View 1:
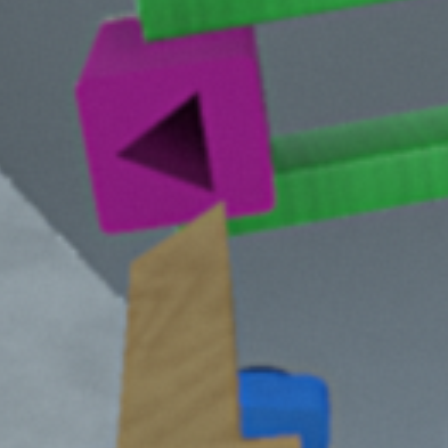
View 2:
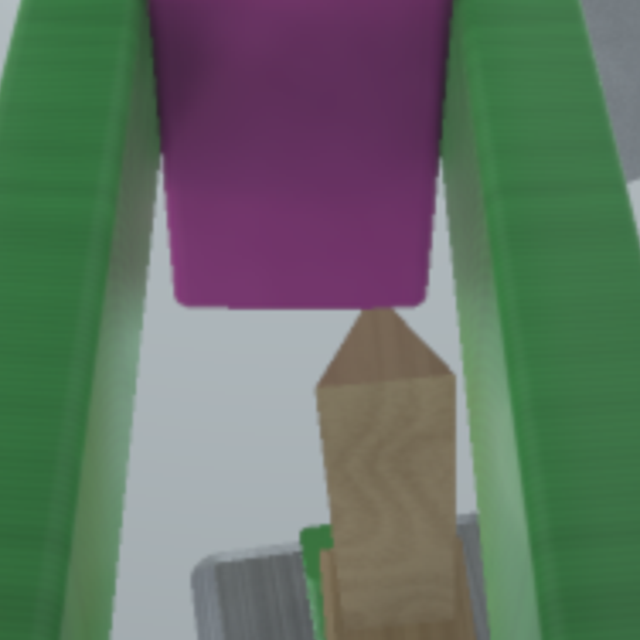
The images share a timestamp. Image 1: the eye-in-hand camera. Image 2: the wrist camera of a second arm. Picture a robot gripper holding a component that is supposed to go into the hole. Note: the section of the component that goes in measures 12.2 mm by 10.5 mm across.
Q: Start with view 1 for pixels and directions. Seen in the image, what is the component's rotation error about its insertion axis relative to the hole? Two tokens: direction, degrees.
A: clockwise 3.2
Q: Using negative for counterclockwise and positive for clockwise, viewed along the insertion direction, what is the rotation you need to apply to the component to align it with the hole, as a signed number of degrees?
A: -3.2°
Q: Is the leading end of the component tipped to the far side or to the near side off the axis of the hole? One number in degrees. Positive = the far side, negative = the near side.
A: -3.6
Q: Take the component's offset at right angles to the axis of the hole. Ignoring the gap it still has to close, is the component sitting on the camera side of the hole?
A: No
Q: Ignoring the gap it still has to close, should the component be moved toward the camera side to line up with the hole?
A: Yes
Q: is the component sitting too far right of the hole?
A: yes
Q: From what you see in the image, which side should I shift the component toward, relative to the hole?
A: The left
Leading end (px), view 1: (196, 256)
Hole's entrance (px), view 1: (176, 146)
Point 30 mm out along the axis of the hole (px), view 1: (165, 230)
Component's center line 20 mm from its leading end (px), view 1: (197, 340)
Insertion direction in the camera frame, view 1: [0.06, -0.25, 0.97]
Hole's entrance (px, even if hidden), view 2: (300, 204)
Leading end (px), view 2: (381, 349)
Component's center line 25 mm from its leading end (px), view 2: (389, 485)
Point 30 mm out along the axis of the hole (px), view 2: (300, 398)
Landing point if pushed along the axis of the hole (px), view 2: (389, 220)
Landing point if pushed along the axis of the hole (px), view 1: (199, 201)
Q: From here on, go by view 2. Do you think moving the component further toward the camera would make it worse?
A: Yes
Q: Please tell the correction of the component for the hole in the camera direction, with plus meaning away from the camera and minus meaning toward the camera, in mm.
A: +1.4 mm
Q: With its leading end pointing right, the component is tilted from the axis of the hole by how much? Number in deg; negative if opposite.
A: -4.0
